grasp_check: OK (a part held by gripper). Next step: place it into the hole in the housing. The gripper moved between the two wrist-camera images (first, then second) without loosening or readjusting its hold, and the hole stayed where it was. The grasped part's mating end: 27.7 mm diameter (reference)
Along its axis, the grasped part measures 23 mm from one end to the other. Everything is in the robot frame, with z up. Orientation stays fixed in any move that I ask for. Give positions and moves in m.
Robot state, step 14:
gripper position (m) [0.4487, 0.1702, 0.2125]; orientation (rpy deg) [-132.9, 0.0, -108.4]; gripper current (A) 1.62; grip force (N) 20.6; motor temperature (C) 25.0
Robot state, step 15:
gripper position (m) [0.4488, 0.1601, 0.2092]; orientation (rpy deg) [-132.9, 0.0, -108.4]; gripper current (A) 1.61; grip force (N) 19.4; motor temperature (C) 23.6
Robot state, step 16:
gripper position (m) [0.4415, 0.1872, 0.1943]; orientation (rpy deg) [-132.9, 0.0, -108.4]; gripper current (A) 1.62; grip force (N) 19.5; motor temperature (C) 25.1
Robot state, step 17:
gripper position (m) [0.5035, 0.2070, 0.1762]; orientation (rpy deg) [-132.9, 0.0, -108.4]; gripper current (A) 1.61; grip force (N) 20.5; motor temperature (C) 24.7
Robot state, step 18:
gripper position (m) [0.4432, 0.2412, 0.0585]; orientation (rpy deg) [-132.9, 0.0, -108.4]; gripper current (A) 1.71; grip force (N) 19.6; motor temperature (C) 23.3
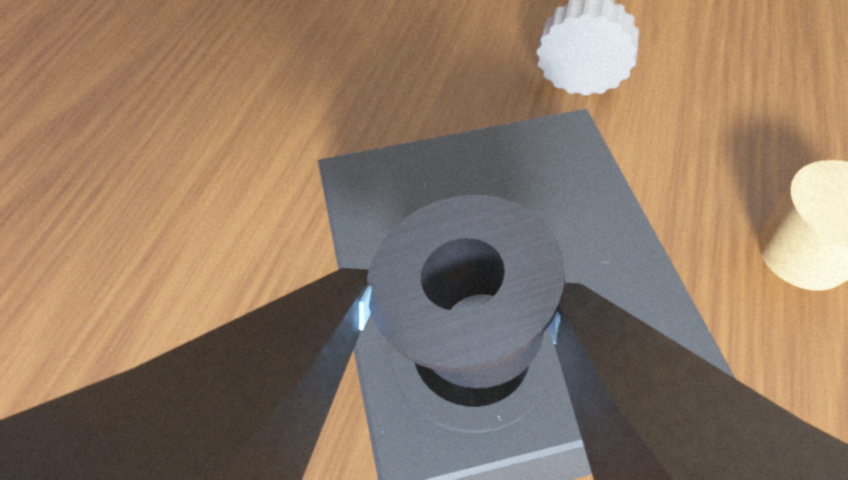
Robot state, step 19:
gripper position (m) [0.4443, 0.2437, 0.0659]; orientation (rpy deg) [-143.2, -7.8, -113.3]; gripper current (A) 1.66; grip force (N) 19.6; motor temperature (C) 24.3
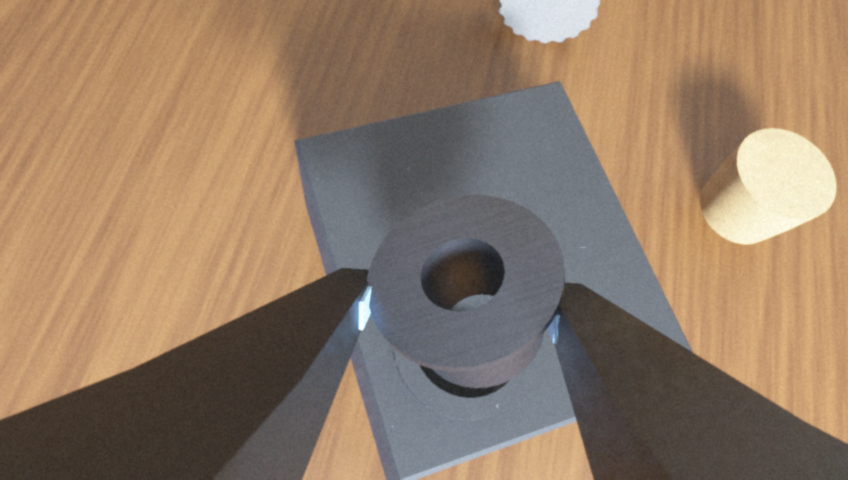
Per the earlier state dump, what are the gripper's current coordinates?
[0.4443, 0.2437, 0.0659]
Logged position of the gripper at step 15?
[0.4488, 0.1601, 0.2092]
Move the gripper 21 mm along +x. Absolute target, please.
[0.4653, 0.2437, 0.0659]
